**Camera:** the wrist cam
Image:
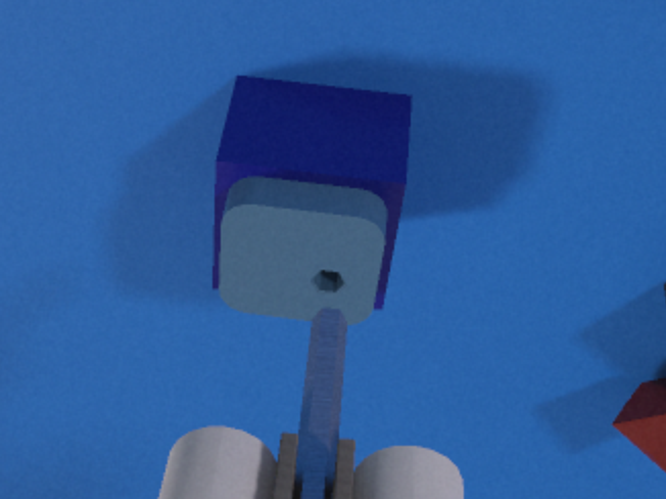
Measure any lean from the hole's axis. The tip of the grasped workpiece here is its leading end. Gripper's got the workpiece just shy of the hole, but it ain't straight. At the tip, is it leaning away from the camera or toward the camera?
Away
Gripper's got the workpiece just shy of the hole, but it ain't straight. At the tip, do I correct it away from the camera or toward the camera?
Toward
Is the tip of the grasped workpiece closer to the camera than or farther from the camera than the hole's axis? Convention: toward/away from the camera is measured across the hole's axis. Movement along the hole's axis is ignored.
Closer
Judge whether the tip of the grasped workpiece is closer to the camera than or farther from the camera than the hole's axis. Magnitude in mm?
Closer, 23 mm
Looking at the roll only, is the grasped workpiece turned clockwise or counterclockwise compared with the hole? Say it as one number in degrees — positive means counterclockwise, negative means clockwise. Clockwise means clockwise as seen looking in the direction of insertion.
2
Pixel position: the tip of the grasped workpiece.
(329, 319)
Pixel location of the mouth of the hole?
(328, 282)
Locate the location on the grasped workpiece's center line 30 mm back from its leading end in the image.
(315, 465)
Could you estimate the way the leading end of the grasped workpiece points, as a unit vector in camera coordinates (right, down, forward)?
[0.11, -0.62, 0.78]
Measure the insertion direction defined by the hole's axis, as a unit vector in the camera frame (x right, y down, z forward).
[0.13, -0.75, 0.65]
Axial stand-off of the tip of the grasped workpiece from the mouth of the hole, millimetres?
31 mm
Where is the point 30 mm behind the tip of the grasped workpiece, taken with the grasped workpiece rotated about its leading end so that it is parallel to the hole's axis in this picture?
(308, 497)
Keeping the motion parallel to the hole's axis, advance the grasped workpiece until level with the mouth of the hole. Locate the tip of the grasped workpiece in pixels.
(347, 176)
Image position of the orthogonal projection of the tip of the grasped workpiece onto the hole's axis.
(310, 424)
